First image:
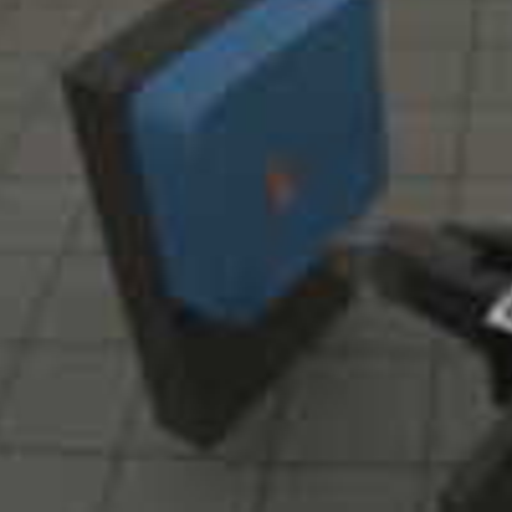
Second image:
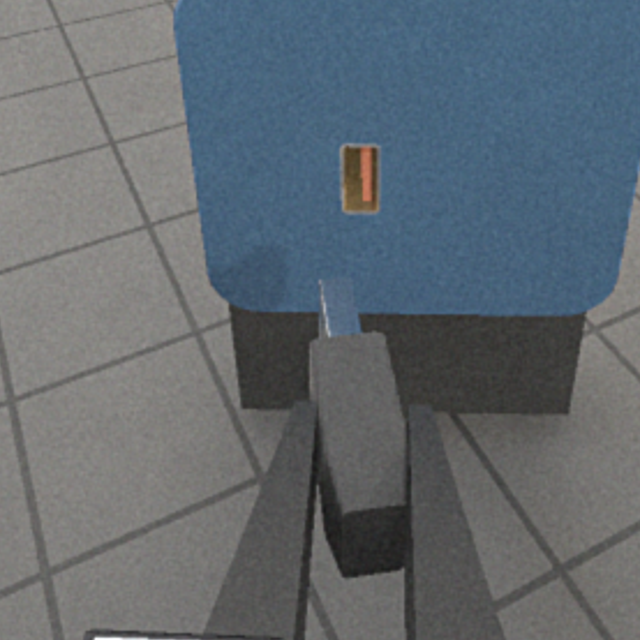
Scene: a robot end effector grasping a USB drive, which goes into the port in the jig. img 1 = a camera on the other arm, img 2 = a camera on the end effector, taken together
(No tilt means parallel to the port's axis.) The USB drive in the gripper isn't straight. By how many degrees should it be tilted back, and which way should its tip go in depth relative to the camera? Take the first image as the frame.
7°, tip away from the camera
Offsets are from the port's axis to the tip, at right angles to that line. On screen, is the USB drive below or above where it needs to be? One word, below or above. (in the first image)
below
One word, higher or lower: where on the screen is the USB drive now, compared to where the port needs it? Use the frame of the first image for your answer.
lower
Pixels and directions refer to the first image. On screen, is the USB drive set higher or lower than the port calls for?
lower
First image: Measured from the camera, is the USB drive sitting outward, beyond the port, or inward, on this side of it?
Outward
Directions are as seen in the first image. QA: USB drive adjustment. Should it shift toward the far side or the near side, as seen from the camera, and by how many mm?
Near side, 5.0 mm
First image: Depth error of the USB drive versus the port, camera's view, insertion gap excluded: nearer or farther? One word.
farther
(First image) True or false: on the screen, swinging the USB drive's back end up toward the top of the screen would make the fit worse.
True
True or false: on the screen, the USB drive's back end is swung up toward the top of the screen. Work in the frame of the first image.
True
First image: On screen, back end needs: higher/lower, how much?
Lower, 8°
